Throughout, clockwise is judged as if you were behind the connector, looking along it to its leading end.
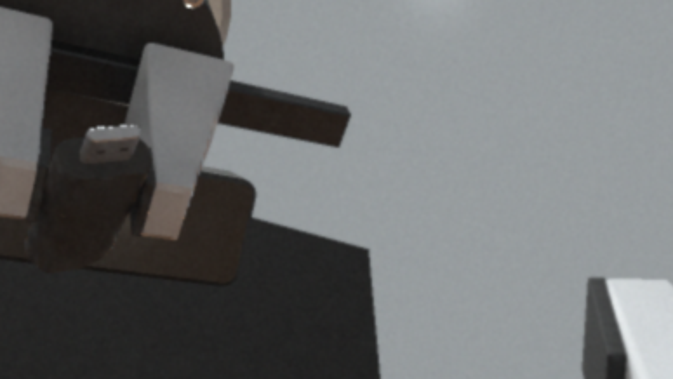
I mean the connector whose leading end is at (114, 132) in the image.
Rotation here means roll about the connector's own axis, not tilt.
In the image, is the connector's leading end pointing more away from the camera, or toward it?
Toward

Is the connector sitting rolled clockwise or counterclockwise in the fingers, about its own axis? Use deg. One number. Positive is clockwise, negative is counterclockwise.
+19

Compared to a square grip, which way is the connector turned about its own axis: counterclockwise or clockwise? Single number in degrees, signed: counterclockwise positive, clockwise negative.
-19
